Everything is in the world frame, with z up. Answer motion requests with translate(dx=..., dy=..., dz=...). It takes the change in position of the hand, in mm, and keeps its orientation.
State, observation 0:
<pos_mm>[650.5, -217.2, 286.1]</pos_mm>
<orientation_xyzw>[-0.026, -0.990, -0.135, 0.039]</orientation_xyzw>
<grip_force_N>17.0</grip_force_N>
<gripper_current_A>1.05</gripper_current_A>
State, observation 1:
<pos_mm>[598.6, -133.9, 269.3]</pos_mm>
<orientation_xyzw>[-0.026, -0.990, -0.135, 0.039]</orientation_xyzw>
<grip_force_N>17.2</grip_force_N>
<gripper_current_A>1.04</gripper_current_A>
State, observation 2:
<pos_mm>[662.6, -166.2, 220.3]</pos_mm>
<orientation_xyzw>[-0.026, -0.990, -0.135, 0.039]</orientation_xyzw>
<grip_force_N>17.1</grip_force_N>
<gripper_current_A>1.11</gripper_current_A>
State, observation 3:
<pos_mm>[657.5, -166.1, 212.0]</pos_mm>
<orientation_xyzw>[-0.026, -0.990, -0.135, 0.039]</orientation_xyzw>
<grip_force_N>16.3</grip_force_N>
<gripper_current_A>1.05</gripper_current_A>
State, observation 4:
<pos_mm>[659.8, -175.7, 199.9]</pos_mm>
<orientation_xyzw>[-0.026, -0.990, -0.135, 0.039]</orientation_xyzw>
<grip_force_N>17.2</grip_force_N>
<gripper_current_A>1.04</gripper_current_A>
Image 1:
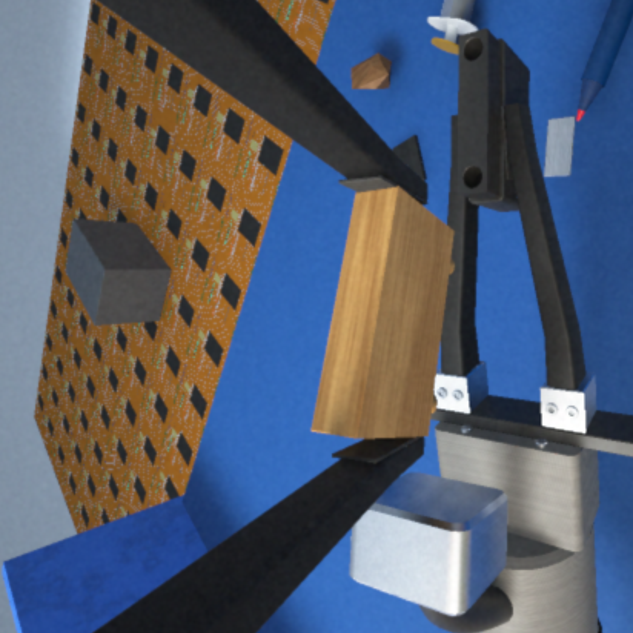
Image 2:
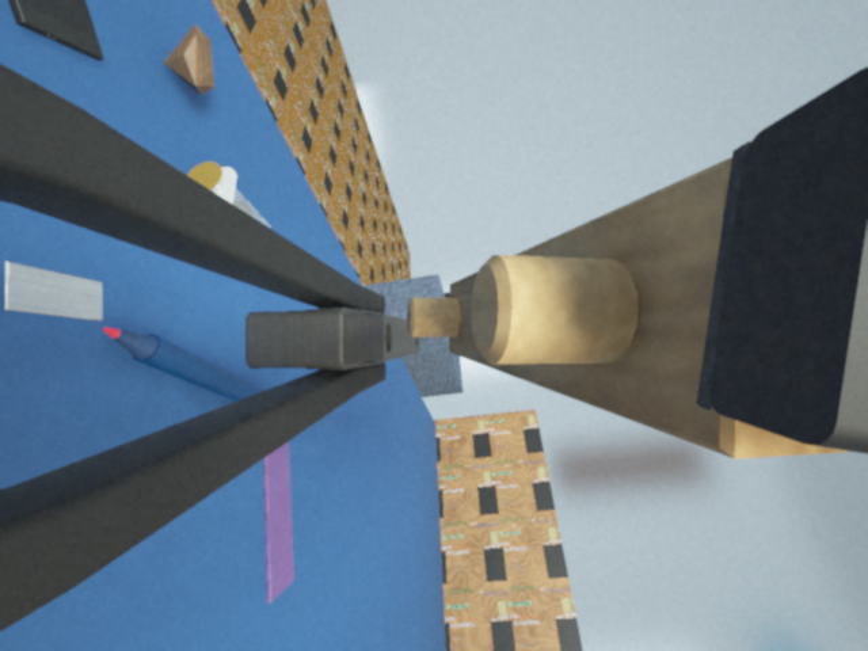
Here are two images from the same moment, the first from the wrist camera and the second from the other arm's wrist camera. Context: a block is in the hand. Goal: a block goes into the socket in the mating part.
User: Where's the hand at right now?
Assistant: [659.8, -175.7, 199.9]
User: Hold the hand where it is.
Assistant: translate(dx=0.0, dy=0.0, dz=0.0)
